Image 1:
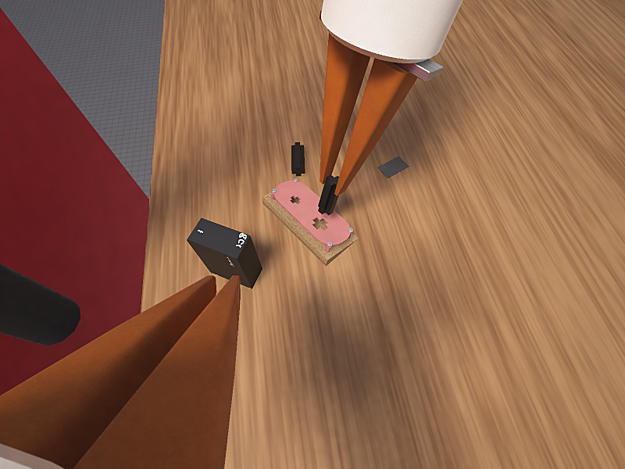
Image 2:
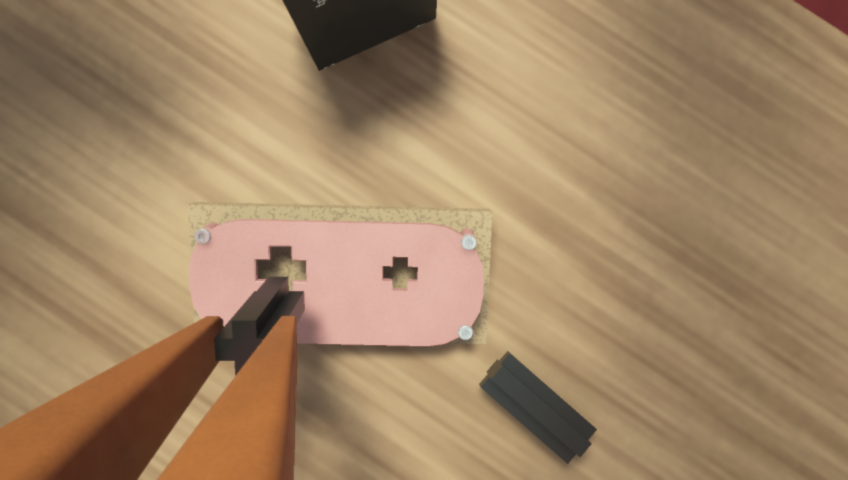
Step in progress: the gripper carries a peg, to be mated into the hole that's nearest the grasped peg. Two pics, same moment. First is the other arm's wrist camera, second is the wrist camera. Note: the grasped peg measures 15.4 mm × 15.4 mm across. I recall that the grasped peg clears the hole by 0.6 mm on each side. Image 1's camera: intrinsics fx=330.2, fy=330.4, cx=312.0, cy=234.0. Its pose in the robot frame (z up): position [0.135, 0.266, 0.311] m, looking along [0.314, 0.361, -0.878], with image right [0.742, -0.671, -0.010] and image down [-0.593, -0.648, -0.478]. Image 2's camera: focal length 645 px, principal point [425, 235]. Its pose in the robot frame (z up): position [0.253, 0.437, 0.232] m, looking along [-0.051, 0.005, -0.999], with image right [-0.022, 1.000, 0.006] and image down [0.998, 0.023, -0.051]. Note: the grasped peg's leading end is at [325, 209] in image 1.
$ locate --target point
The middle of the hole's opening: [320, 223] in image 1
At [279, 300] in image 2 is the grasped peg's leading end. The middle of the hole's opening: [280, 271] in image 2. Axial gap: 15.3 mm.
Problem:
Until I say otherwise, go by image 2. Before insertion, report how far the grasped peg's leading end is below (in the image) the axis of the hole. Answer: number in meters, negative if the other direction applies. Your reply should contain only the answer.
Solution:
+0.0052
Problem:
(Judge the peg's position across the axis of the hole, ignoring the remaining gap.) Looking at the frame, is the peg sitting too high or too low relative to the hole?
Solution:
Too low
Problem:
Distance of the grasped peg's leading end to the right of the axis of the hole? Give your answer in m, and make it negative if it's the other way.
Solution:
+0.0028
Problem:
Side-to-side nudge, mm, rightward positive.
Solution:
-2.8 mm
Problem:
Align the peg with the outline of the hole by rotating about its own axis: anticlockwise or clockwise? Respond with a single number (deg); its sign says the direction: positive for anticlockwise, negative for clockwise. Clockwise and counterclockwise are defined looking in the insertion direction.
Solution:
-1
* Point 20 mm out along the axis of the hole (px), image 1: [324, 210]
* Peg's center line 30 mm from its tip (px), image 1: [332, 187]
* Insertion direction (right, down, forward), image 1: [-0.18, 0.62, 0.77]
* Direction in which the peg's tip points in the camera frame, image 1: [-0.19, 0.62, 0.76]
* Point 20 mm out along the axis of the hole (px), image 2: [266, 288]
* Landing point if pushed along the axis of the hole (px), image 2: [289, 286]
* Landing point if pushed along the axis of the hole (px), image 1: [322, 219]
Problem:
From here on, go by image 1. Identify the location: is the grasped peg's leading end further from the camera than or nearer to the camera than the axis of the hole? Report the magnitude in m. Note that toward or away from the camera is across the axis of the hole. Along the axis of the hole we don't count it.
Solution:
Further, 0.0059 m
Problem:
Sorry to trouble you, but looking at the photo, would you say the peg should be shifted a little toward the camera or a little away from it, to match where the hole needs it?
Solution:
toward
